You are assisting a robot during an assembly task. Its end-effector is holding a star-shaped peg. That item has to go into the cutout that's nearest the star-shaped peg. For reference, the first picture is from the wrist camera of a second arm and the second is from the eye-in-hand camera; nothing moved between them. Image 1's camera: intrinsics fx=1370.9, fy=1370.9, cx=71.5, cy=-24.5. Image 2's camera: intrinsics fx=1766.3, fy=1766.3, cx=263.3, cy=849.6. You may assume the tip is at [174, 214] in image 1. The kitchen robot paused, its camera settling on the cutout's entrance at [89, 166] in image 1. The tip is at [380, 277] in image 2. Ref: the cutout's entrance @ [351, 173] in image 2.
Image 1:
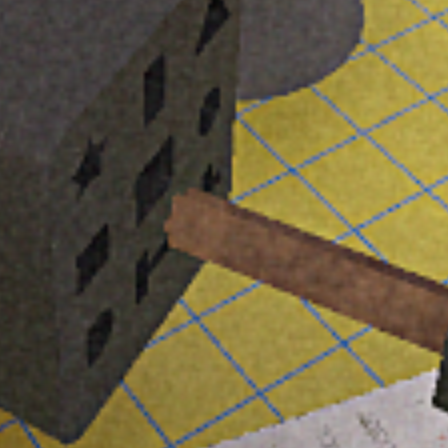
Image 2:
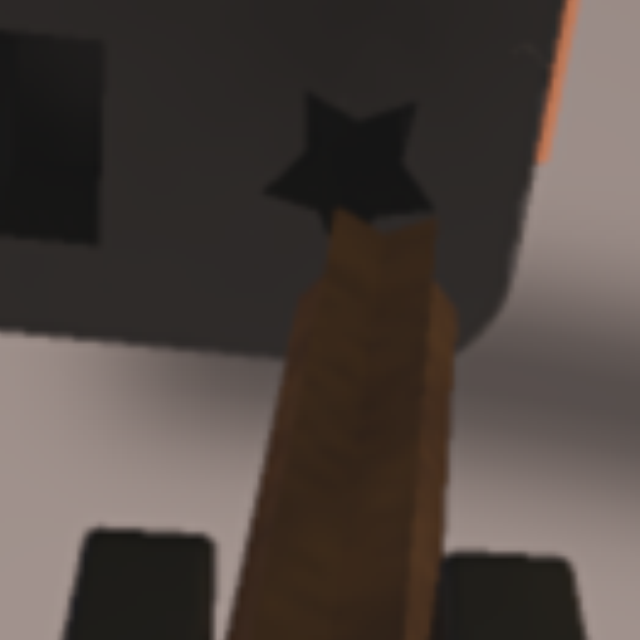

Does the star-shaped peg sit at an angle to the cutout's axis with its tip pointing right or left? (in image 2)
right
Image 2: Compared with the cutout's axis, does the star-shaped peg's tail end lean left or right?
left
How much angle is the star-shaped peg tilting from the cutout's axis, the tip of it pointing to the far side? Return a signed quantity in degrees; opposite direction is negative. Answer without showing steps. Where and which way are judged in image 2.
1
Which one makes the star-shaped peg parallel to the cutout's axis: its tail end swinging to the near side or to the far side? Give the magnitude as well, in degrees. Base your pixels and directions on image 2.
far side, 1°
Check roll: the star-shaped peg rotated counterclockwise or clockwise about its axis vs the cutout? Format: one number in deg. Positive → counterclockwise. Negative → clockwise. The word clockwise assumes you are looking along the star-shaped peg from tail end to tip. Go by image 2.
2
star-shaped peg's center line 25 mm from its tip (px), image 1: [296, 261]
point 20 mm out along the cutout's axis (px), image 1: [176, 205]
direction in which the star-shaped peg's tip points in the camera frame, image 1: [-0.88, -0.29, 0.39]
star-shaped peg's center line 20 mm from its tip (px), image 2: [364, 395]
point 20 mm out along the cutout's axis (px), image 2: [353, 270]
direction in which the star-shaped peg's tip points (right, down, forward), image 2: [0.10, -0.64, 0.76]
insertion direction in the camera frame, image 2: [0.03, -0.66, 0.75]
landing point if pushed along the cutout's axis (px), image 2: [376, 175]
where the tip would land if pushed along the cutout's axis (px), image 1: [84, 172]
